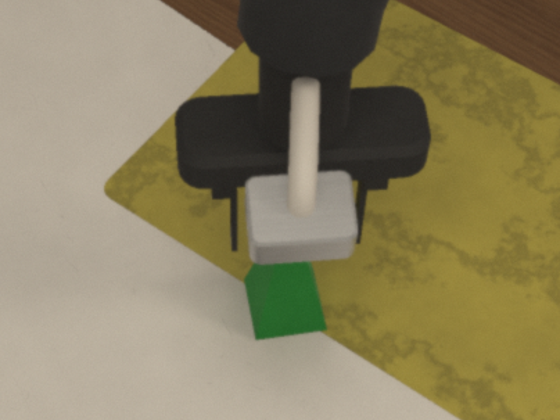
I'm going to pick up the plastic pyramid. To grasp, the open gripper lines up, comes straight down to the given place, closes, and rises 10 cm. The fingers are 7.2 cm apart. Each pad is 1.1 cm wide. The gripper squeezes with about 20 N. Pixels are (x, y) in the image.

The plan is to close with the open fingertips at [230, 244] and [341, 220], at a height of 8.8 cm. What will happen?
It's held firmly, and lifts cleanly.
